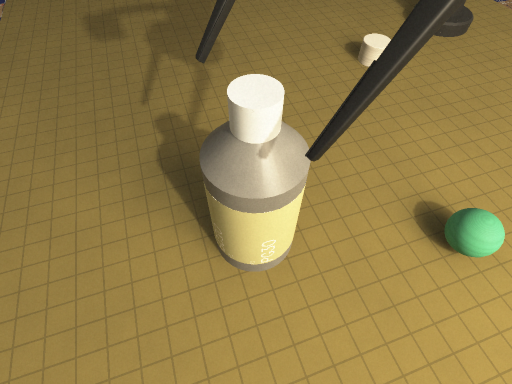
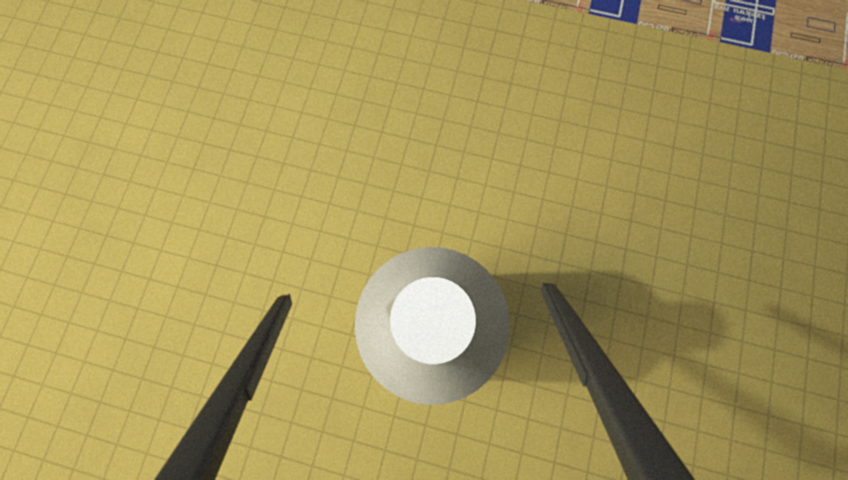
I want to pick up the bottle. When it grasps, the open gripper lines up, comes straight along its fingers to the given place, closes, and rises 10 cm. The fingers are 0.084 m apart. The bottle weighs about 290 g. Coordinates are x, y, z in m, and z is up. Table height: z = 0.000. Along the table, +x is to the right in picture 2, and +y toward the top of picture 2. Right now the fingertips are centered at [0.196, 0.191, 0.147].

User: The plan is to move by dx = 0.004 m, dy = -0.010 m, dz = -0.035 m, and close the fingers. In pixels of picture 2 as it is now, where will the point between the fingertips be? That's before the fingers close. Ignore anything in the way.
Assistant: [428, 324]

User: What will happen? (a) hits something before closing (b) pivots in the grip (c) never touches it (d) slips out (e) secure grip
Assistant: e
